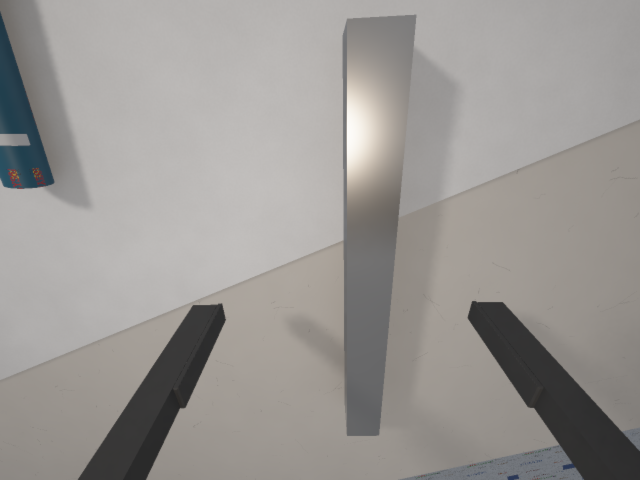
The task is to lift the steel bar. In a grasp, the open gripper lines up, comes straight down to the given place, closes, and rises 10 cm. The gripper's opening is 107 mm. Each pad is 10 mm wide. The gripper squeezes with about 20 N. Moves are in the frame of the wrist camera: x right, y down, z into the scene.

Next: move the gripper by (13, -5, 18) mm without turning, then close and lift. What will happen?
It's held firmly, and lifts cleanly.

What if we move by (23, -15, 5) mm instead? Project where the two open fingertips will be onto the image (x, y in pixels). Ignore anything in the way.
(277, 276) and (513, 273)
